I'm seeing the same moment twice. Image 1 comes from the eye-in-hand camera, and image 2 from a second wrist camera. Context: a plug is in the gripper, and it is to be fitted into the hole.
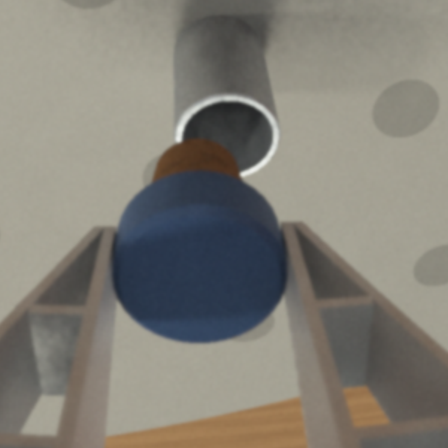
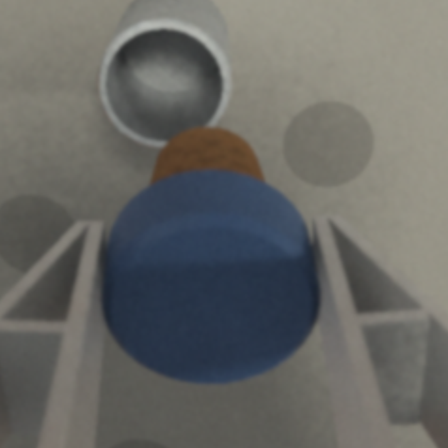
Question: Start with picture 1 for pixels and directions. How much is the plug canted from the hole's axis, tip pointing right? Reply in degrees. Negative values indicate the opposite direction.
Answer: 0
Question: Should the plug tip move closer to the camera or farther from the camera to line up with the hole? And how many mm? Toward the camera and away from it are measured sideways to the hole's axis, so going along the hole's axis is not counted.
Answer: Farther, 7.0 mm
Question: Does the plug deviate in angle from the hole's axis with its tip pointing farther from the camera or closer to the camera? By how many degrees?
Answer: Farther, 10°
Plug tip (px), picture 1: x=196, y=175
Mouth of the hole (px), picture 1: x=227, y=138
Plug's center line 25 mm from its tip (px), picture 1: x=199, y=264
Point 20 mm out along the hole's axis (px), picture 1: x=235, y=208
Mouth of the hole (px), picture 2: x=164, y=85
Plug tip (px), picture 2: x=207, y=172
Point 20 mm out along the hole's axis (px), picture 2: x=156, y=125
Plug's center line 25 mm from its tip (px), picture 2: x=210, y=286
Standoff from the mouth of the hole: 19.2 mm
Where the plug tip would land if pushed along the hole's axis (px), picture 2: x=207, y=129
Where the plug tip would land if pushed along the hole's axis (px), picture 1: x=193, y=110
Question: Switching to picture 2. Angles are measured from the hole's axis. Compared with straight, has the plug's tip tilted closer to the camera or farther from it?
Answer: Closer to the camera.
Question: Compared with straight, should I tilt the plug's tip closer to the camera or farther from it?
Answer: Farther from the camera.
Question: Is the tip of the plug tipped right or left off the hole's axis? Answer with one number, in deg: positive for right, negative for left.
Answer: -2
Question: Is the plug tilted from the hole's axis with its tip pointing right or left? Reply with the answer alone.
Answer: Left
